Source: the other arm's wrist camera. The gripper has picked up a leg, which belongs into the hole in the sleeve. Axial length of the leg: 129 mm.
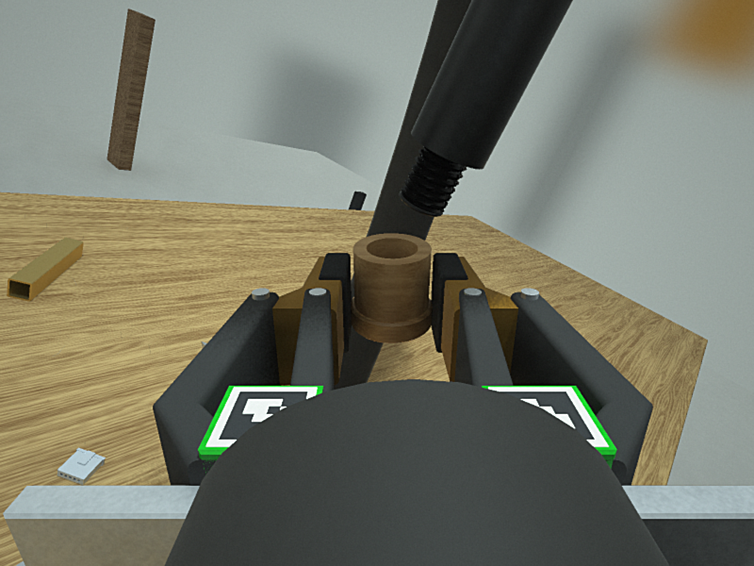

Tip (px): (420, 204)
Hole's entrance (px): (392, 247)
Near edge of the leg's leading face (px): (420, 213)
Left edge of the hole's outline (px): (366, 247)
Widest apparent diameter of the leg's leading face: 45 px
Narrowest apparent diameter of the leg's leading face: 14 px
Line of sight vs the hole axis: 66.6°
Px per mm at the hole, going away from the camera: 1.2
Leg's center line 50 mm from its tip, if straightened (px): (427, 27)
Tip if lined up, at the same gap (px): (392, 210)
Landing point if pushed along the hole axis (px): (418, 241)
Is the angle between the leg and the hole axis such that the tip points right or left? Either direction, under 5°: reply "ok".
Left
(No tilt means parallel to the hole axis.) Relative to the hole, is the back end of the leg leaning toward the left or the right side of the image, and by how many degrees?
Toward the right side, 23.0 degrees
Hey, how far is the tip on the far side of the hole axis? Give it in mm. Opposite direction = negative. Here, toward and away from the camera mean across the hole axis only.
+6.2
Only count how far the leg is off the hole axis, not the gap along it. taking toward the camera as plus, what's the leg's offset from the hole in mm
-6.2 mm
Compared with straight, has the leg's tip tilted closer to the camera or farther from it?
Farther from the camera.
